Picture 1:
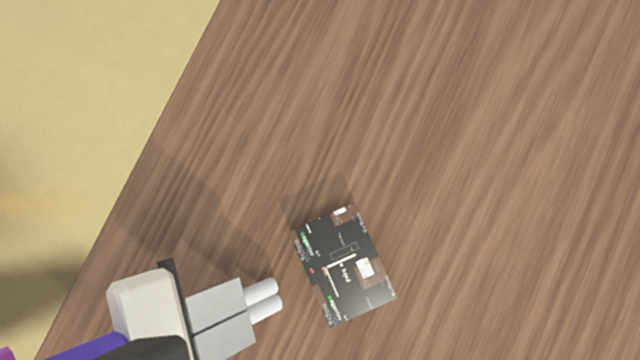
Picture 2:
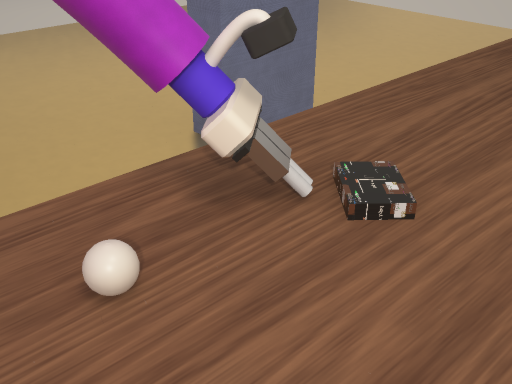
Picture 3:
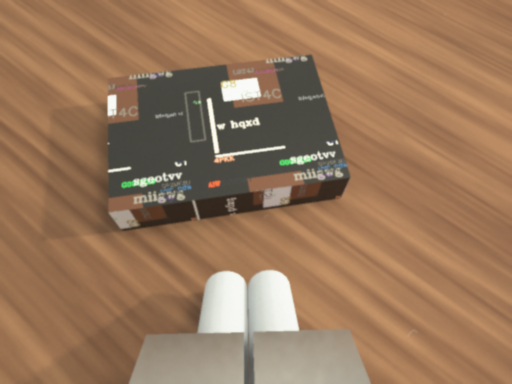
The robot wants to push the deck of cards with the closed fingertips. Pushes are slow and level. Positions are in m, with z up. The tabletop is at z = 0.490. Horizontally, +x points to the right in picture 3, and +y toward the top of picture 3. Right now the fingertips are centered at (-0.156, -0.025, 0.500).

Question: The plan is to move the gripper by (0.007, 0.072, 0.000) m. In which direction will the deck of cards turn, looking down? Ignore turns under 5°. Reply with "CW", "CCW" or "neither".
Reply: CCW

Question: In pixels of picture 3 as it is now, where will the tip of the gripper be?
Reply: (265, 116)

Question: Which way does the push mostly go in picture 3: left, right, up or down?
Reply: up
